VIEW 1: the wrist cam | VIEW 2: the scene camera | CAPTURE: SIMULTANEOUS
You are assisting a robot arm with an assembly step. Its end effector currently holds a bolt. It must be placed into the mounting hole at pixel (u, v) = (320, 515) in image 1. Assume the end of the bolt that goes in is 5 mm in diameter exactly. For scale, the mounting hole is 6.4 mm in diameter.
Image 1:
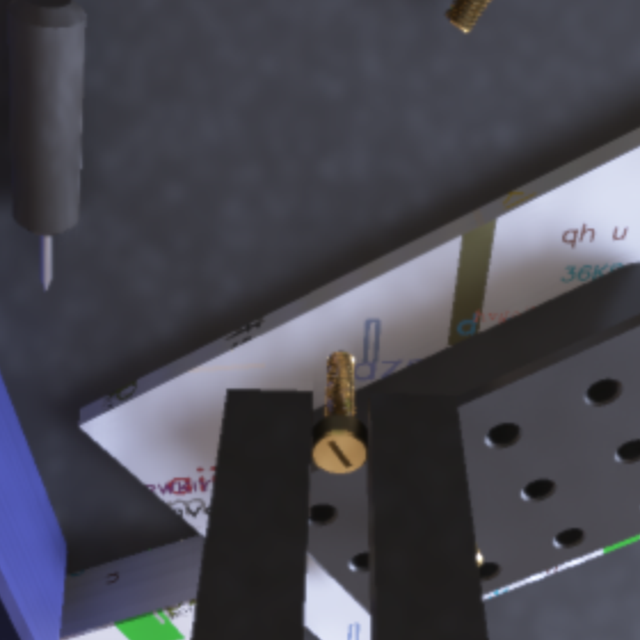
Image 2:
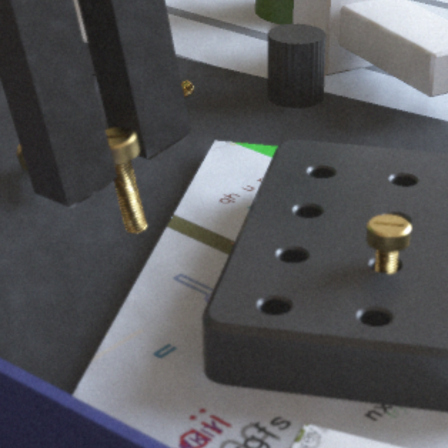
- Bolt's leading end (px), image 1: (340, 361)
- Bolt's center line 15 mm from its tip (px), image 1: (340, 417)
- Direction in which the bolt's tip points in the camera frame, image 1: [0.02, -0.64, 0.77]
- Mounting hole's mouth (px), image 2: (275, 305)
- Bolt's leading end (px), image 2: (136, 228)
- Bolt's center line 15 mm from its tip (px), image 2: (122, 171)
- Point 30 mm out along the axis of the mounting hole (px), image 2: (276, 176)
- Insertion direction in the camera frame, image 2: [-0.02, 0.84, 0.54]
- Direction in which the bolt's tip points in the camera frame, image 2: [0.11, 0.80, 0.59]
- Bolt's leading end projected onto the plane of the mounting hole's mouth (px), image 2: (136, 229)
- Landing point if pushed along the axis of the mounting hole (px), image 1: (340, 359)

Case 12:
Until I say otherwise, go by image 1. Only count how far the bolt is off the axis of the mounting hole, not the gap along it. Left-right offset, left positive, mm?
-9 mm

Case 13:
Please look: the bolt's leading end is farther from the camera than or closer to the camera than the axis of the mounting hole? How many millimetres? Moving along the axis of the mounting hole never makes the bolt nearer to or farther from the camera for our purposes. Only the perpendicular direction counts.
44 mm closer

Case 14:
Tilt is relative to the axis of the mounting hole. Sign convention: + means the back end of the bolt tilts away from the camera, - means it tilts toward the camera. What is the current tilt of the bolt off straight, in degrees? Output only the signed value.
-5

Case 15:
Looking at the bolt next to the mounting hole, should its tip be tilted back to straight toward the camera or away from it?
Its tip should be tilted back toward the camera.

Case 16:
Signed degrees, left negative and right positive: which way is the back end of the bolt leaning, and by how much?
-7°
